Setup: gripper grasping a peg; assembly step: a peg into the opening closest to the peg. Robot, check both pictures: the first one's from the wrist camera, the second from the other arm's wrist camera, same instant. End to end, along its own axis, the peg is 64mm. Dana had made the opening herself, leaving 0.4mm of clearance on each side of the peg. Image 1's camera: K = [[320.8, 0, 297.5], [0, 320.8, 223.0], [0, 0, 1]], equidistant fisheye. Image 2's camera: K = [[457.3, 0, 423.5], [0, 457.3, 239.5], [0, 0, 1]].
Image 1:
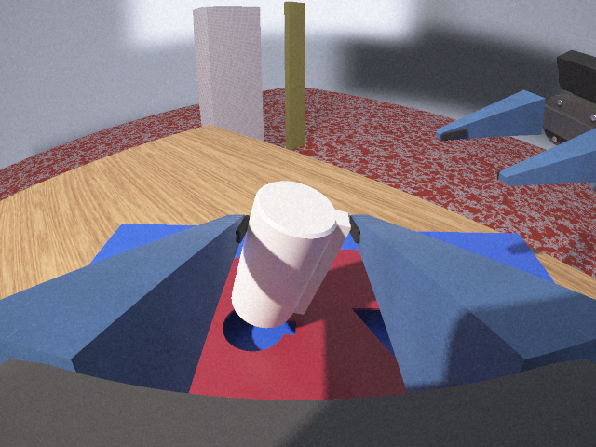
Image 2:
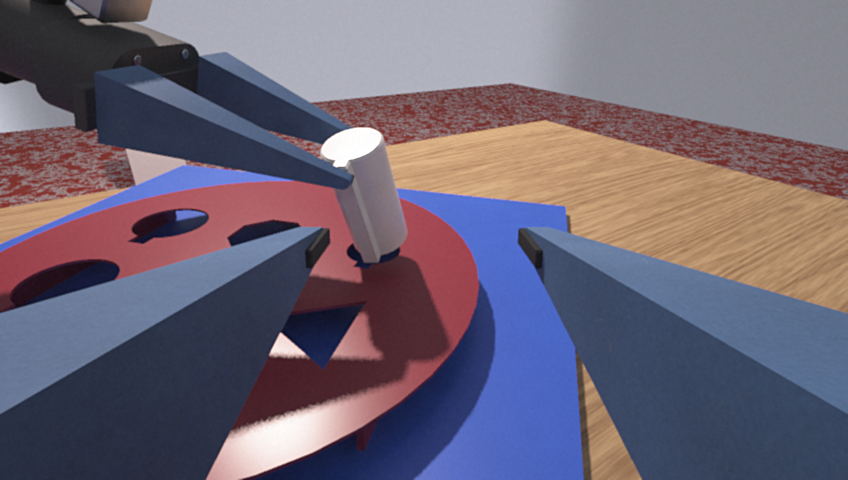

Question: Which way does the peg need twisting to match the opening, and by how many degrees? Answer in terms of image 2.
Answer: Clockwise, 2.7°
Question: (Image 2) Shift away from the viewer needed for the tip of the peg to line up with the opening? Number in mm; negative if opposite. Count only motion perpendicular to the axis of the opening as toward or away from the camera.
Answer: +6.8
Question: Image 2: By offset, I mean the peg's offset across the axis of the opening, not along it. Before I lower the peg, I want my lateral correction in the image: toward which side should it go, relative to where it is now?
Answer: The left.
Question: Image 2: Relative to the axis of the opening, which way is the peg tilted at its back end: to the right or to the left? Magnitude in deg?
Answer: left, 12.2°
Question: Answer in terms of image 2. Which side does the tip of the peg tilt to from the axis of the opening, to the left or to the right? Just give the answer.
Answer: right
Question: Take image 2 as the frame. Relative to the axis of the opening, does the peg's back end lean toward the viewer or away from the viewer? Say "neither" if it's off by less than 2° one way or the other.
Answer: toward
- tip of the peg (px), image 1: [262, 301]
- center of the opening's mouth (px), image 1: [254, 325]
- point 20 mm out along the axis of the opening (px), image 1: [250, 299]
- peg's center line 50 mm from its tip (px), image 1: [288, 232]
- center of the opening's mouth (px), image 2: [373, 250]
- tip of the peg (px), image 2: [380, 237]
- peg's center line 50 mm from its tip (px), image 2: [358, 167]
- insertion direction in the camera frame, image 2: [-0.02, 0.89, 0.46]
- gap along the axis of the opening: 12.0 mm
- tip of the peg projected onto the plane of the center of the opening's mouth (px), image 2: [381, 255]
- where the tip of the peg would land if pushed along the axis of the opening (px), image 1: [264, 316]
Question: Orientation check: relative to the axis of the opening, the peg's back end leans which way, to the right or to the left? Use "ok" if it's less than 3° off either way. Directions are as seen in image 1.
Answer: right
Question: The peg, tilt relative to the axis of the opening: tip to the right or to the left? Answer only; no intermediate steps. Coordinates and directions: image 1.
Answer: left
